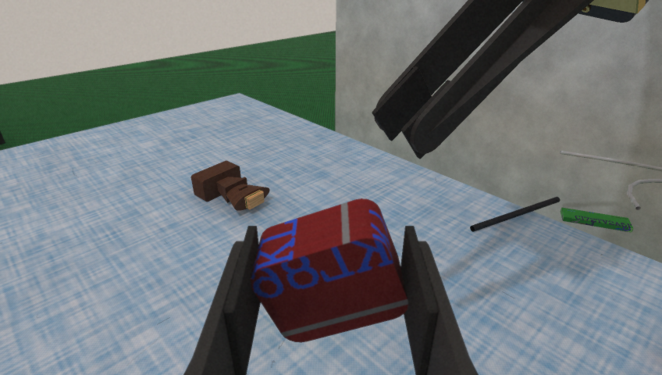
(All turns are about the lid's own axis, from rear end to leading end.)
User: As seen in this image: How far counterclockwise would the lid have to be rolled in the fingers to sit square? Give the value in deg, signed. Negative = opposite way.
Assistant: -21

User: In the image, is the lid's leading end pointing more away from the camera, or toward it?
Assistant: away

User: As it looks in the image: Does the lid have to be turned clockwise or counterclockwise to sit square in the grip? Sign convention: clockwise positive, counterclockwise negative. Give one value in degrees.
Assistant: 21
